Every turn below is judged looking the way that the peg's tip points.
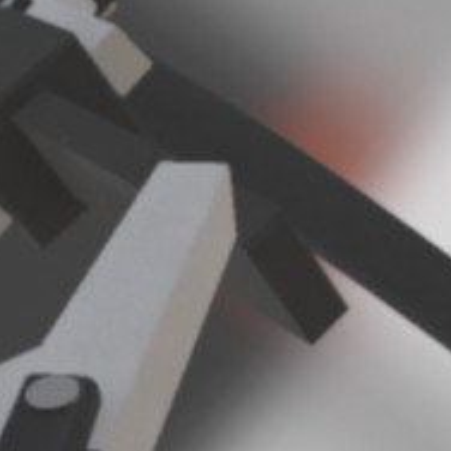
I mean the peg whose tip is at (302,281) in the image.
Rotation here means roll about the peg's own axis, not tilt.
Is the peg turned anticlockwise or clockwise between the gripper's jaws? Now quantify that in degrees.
8° anticlockwise
